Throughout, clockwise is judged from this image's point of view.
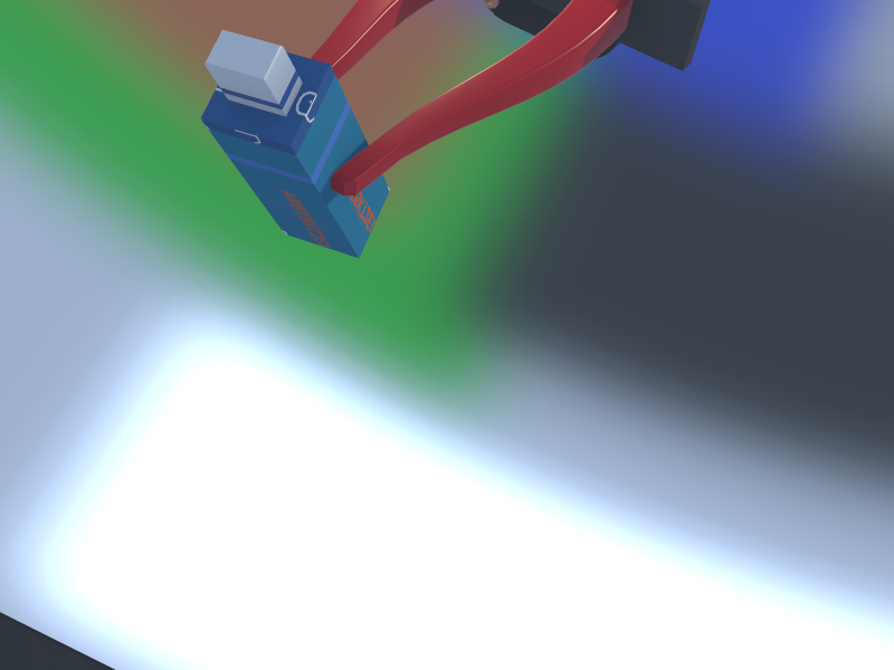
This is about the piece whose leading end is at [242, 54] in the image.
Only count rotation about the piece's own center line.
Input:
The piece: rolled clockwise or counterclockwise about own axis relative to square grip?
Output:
counterclockwise
